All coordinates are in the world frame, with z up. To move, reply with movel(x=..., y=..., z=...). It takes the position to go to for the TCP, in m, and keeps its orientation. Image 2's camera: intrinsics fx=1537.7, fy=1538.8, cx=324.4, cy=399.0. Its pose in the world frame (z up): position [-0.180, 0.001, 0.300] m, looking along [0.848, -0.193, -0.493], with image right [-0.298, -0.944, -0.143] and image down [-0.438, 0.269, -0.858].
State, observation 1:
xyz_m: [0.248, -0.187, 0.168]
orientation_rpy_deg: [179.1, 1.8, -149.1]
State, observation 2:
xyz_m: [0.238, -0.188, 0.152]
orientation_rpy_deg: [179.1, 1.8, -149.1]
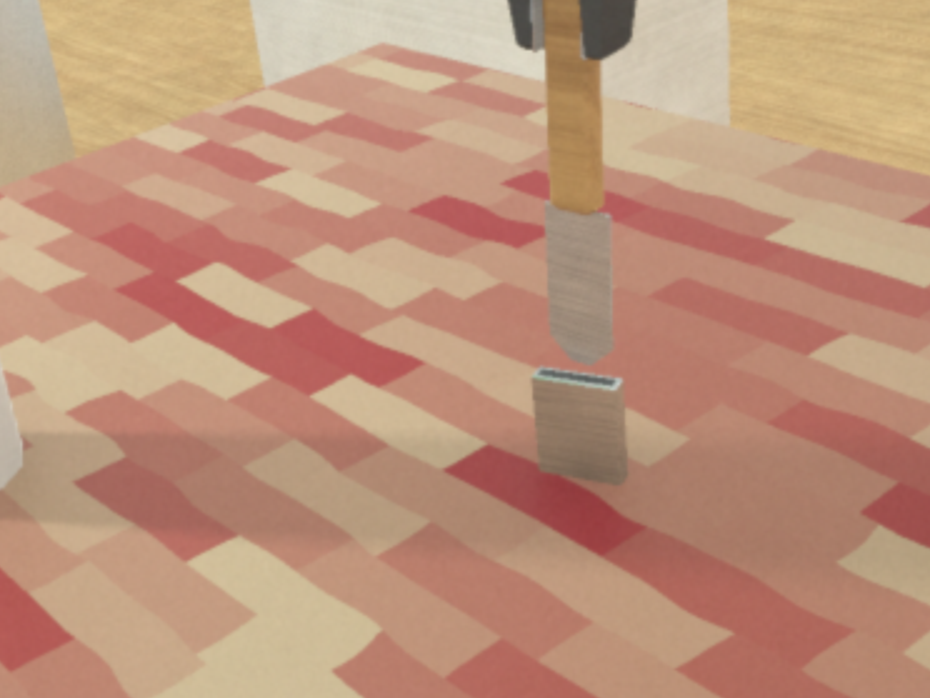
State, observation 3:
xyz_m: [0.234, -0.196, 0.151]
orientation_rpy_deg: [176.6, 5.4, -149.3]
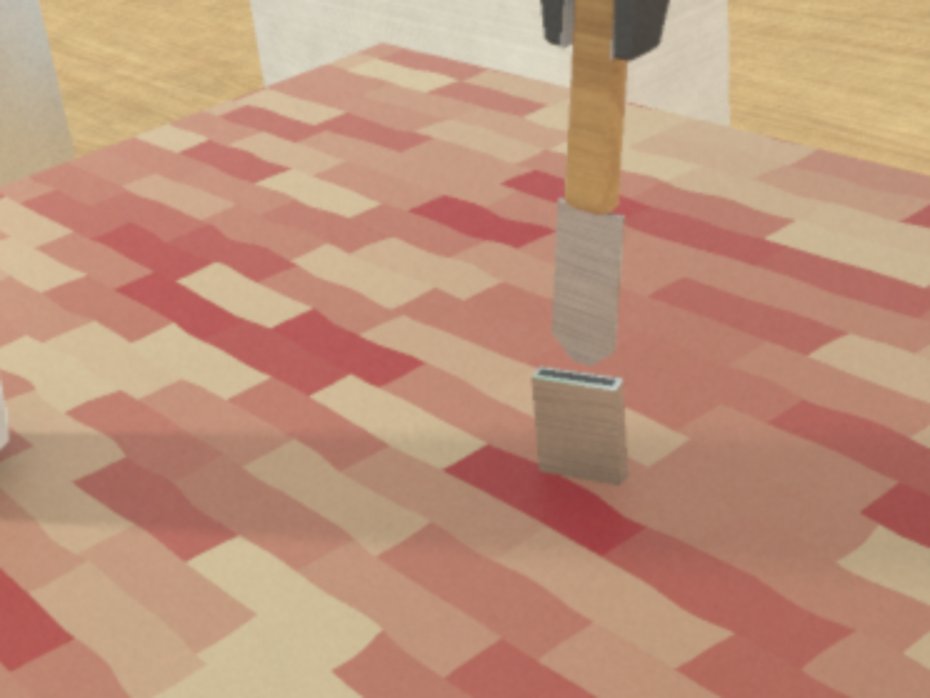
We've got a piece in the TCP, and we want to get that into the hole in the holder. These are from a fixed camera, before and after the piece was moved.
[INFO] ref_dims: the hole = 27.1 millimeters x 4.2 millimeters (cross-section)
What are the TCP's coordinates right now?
[0.234, -0.196, 0.151]
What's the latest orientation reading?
[176.6, 5.4, -149.3]
